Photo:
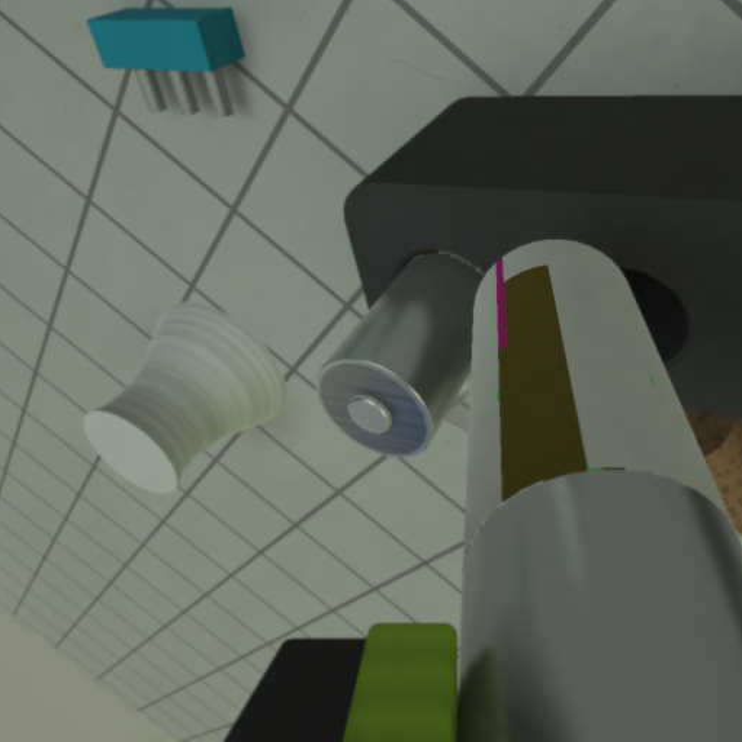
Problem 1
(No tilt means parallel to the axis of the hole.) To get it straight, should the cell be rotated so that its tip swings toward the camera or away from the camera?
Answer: Toward the camera
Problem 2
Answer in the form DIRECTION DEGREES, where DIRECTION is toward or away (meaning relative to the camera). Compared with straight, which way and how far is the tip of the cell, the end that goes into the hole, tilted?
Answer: away 14
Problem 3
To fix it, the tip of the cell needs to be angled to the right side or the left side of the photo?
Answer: It needs to be angled to the right side.
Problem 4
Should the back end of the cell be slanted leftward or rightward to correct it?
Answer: It should be slanted leftward.
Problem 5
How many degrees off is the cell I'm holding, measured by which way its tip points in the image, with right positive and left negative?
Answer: -18°
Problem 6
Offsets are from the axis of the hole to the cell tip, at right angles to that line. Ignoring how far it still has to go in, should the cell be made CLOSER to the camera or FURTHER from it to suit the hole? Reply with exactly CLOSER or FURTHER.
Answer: FURTHER
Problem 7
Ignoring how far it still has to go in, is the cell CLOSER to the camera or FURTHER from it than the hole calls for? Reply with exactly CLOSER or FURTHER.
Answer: CLOSER
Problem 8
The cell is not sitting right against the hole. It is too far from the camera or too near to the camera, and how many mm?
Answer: Too near to the camera, by 17 mm.
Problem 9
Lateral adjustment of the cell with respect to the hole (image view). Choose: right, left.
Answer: Right
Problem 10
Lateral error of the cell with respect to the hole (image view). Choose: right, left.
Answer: Left
